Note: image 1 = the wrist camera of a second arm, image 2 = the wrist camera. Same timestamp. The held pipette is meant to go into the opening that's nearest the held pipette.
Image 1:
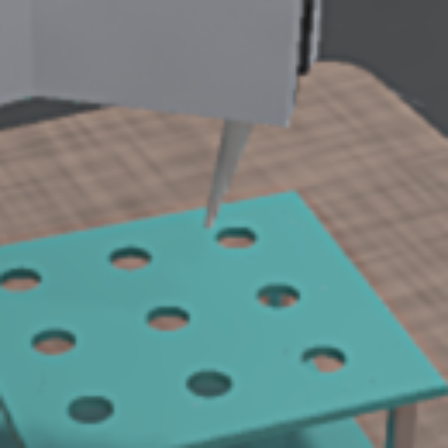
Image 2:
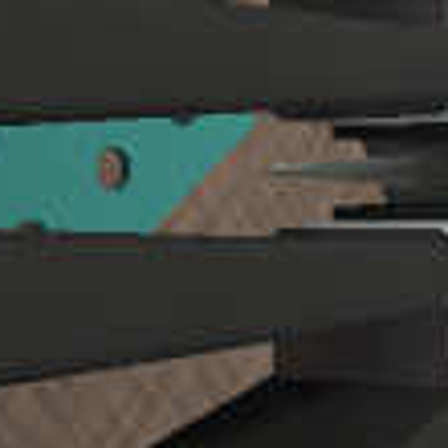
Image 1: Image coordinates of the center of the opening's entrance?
[209, 383]
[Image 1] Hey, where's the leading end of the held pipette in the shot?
[208, 225]
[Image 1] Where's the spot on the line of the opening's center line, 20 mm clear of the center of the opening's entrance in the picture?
[209, 280]
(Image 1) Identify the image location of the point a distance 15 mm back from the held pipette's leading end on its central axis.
[232, 144]
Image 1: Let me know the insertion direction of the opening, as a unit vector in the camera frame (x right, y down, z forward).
[-0.01, 0.75, 0.67]
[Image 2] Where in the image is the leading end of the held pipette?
[267, 170]
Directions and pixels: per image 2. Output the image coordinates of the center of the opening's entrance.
[114, 169]
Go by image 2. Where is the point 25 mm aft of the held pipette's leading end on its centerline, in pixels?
[425, 170]
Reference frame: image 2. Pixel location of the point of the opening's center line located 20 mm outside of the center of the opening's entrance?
[212, 167]
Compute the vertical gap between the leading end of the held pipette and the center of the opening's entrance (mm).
30 mm
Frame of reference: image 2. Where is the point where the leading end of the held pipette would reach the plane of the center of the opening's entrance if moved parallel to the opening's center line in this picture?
[114, 173]
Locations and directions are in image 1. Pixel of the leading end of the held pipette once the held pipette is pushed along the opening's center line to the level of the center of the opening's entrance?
[208, 386]
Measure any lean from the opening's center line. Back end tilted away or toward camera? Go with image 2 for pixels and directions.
away
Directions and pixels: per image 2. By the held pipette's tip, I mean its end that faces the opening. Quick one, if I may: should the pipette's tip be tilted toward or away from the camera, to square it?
Away
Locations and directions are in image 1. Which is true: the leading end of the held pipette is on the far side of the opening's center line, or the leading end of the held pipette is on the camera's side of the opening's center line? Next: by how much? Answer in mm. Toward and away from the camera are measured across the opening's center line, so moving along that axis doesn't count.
camera's side, 1 mm
